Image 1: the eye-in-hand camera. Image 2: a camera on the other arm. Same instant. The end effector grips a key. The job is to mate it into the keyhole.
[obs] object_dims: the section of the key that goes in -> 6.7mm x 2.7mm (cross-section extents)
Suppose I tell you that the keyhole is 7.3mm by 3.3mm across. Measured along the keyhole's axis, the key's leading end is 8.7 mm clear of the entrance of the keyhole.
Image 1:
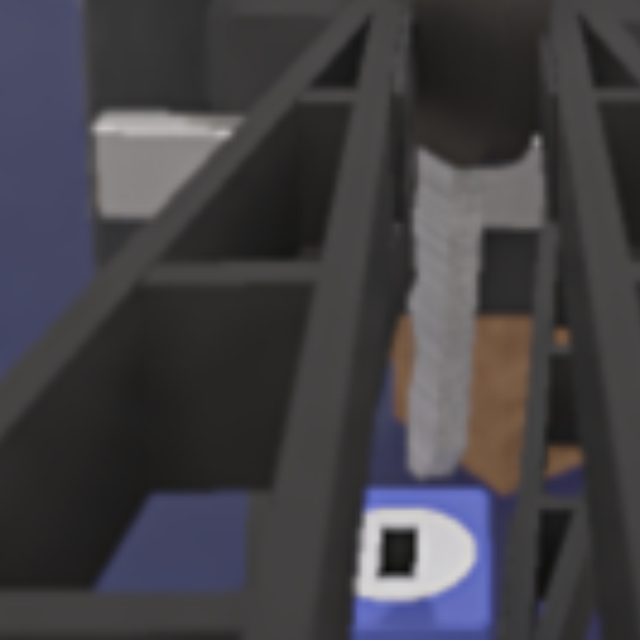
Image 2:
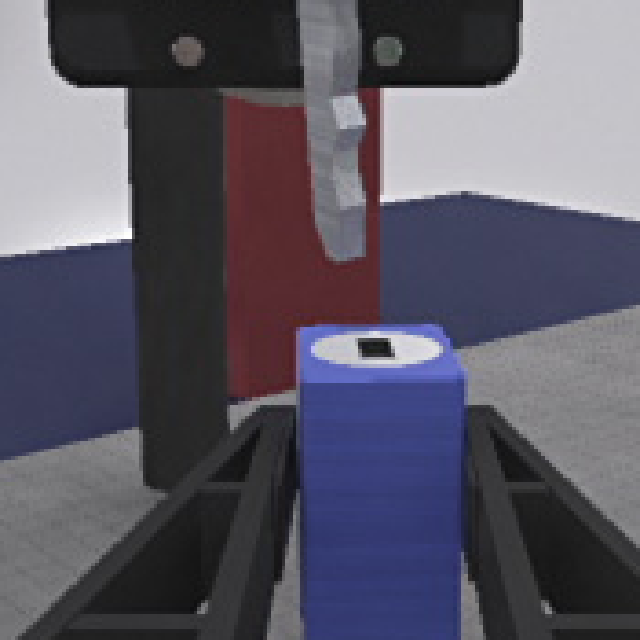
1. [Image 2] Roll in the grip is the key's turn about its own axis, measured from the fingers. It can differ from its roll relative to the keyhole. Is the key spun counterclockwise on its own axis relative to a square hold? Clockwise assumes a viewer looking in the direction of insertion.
Yes
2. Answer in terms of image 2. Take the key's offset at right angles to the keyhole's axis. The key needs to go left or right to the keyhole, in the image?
Right
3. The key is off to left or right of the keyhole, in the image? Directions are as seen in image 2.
Left
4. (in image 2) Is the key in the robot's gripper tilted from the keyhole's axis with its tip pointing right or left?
Right
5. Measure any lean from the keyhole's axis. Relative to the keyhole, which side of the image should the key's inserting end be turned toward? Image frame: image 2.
Left
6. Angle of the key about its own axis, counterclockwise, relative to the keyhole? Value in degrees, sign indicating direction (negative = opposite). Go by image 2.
26
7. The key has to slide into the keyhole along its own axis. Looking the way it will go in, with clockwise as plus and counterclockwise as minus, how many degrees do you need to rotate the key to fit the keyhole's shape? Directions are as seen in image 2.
+26°
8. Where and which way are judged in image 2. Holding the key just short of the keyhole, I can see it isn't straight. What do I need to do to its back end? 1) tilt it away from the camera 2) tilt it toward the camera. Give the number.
1
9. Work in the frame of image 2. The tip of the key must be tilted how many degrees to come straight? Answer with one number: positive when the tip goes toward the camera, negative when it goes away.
+7°
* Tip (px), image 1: (430, 469)
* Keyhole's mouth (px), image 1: (398, 552)
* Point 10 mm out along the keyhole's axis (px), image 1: (396, 443)
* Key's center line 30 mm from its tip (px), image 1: (453, 103)
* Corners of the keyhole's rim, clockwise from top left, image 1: (380, 526), (419, 526), (416, 579), (375, 579)
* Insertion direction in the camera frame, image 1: [0.00, 0.97, 0.26]
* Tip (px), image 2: (345, 256)
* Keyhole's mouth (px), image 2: (375, 348)
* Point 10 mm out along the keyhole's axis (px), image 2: (375, 246)
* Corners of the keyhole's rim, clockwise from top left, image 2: (356, 339), (389, 338), (396, 358), (361, 359)
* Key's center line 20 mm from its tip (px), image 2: (331, 44)
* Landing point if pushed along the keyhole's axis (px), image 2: (345, 344)
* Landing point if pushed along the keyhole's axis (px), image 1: (431, 564)
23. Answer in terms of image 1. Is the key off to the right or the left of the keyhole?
It's off to the right.
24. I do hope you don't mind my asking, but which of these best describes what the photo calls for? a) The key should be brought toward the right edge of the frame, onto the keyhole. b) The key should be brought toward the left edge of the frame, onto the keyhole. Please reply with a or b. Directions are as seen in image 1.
b
